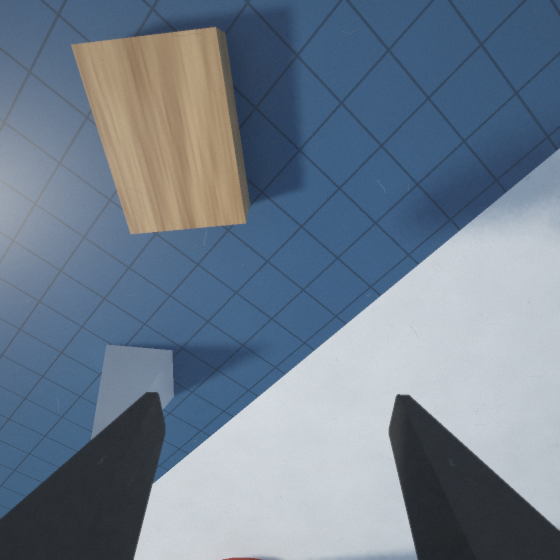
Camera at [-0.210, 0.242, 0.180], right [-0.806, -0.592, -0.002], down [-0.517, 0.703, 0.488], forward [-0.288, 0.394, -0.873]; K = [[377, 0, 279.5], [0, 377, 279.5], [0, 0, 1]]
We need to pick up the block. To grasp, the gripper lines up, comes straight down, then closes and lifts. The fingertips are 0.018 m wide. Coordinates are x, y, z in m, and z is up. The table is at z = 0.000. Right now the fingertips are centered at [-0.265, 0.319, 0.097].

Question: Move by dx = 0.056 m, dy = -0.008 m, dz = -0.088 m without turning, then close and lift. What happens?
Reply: It's held firmly, and lifts cleanly.

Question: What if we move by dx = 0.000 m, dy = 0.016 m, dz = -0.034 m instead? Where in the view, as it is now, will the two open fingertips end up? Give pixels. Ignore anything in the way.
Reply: [166, 368] and [342, 369]

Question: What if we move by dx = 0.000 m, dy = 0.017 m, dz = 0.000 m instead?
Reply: [138, 439] and [355, 441]

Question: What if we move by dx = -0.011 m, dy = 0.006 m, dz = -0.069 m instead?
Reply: [216, 314] and [363, 315]

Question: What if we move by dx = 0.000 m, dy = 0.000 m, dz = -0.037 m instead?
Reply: [187, 338] and [368, 339]

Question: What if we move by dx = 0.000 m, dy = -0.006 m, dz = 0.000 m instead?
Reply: [172, 398] and [407, 400]

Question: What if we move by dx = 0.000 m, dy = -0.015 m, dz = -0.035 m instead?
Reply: [206, 315] and [397, 316]
